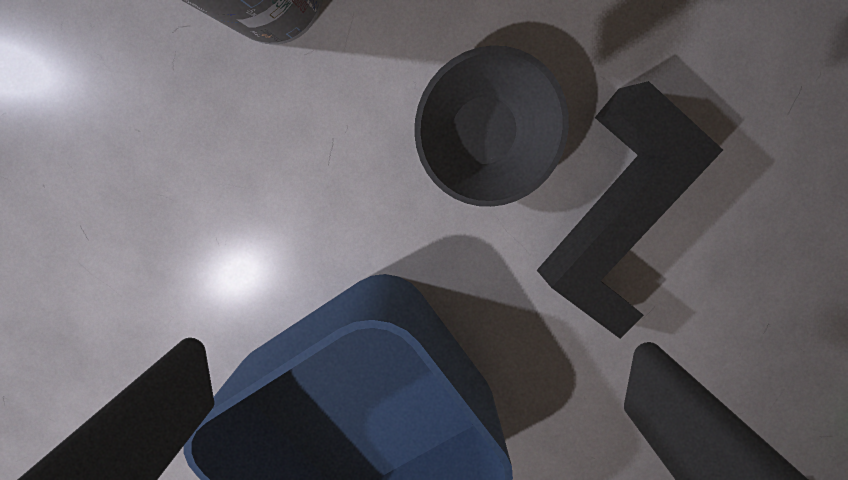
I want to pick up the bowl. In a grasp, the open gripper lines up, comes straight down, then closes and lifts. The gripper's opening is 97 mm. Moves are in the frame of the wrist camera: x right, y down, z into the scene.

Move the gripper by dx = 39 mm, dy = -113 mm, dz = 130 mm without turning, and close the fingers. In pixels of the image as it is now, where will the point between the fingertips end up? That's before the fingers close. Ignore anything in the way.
[489, 101]

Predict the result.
It's held firmly, and lifts cleanly.

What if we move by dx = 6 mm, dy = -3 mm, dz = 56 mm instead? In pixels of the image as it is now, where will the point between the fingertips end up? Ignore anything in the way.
[436, 314]

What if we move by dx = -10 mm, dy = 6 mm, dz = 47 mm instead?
[394, 343]

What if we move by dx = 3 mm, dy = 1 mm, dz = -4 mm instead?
[434, 388]

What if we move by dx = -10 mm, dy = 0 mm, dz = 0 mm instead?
[375, 375]

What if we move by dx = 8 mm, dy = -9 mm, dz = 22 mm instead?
[446, 316]

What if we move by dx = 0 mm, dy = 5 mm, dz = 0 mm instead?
[420, 394]

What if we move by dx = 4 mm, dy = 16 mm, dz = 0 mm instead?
[438, 441]
